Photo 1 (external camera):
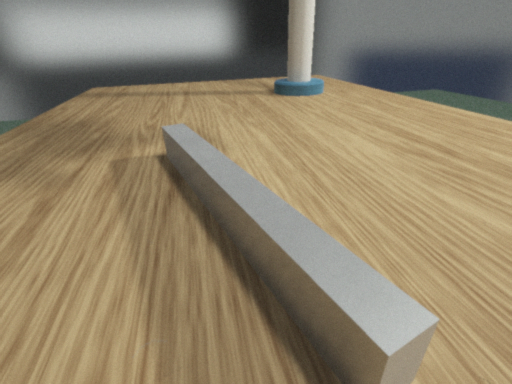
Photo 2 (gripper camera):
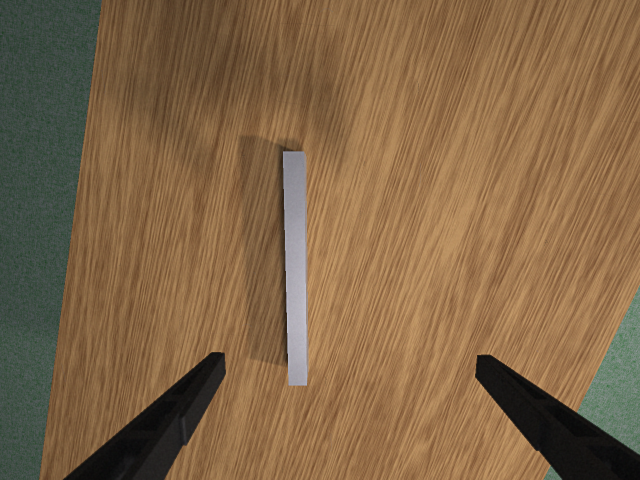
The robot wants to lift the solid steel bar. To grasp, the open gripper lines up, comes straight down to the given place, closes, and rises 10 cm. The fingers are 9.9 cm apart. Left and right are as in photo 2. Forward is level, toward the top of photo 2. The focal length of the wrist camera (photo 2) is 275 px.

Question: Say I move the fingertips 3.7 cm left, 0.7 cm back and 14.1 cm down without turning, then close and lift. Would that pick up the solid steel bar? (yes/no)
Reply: yes

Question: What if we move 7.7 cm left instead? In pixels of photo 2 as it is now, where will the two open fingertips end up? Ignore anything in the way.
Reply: [35, 361] and [279, 363]

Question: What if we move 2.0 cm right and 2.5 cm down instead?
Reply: [283, 332] and [488, 334]

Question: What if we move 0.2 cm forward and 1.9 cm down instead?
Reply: [240, 335] and [453, 336]

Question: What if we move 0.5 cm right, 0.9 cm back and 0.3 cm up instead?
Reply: [236, 387] and [489, 390]
